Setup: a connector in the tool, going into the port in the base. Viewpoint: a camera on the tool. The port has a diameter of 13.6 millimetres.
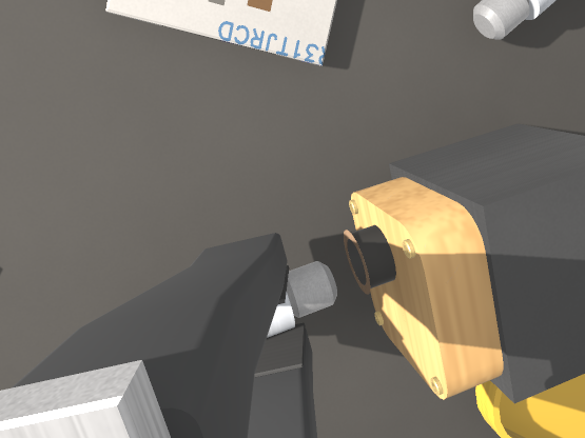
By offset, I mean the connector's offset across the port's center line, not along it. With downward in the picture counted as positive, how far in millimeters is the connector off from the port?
+3 mm

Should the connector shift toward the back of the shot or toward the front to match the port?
Toward the front

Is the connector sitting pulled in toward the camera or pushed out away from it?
Pushed out away from the camera, 3 mm.
